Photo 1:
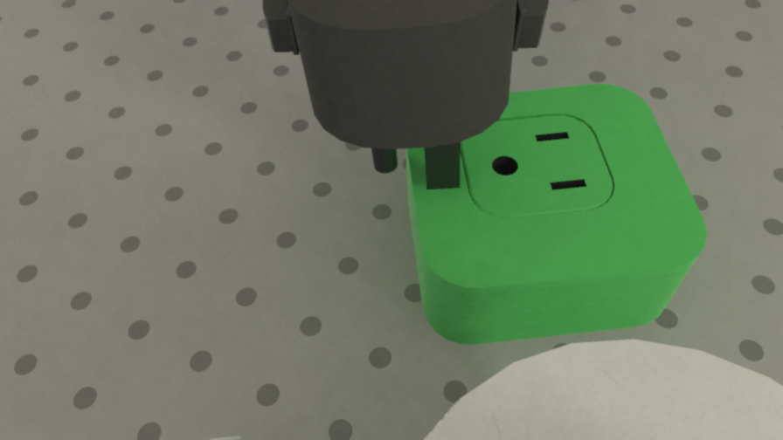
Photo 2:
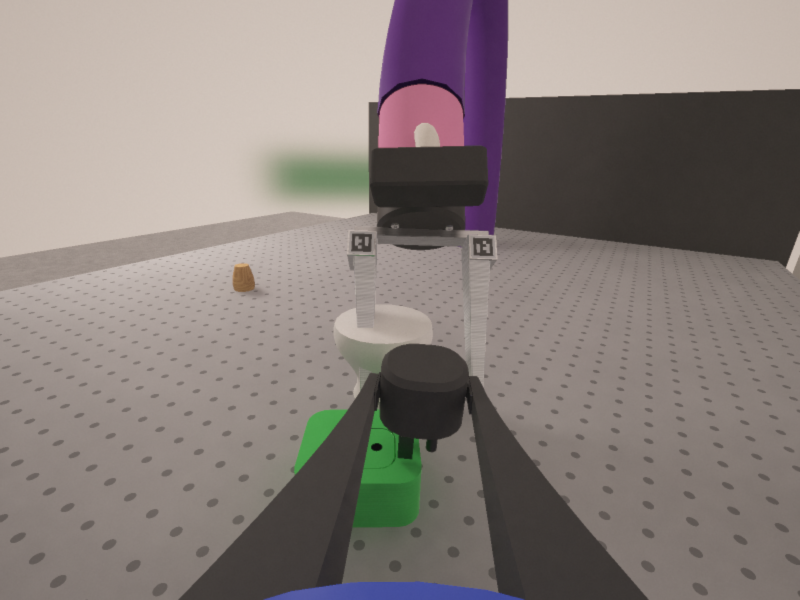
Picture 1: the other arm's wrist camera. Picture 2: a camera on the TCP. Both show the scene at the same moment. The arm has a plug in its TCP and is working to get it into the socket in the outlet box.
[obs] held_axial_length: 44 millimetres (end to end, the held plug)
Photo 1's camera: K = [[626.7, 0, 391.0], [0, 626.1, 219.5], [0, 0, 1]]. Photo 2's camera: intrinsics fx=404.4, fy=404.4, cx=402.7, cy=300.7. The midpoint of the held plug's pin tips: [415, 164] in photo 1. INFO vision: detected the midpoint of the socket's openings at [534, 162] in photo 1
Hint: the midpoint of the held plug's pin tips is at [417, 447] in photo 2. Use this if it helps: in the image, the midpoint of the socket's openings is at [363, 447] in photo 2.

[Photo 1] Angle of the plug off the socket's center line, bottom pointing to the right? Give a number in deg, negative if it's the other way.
2

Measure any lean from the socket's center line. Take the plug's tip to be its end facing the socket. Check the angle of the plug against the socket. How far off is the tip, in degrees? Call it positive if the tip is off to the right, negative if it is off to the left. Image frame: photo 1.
+2°

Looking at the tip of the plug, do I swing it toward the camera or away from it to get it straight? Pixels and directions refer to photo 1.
Away

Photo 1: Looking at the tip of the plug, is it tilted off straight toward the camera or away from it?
Toward

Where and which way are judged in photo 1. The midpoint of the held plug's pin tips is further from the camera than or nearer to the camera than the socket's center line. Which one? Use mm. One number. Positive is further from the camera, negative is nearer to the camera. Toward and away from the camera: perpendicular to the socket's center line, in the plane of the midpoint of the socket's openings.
-3.9

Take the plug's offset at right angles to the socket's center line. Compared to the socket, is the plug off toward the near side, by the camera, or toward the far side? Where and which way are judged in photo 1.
Toward the near side, 3.9 mm.

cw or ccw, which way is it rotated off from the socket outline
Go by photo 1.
cw

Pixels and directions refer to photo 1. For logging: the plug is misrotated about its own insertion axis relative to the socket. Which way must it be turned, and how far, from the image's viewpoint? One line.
counterclockwise 5 degrees

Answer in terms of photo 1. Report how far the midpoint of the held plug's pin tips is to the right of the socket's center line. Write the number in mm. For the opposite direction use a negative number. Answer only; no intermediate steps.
-23.2

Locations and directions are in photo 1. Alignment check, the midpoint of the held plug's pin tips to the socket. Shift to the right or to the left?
right
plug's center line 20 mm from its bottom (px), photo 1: [409, 84]
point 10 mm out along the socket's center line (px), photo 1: [541, 127]
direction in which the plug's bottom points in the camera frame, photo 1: [0.08, 0.63, 0.77]
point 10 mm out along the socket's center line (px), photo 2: [363, 428]
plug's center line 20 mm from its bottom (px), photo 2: [420, 411]
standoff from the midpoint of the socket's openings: 1.0 mm
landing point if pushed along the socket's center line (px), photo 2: [417, 449]
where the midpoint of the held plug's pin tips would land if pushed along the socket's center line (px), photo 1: [415, 168]

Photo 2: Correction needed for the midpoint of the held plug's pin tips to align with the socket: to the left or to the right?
left

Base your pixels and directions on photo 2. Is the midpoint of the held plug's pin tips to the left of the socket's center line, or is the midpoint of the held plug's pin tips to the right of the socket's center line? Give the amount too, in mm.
23.5 mm right

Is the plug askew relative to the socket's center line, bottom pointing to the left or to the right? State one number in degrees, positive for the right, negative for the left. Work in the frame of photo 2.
-2

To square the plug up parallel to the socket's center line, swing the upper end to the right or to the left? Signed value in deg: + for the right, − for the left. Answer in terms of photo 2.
-2
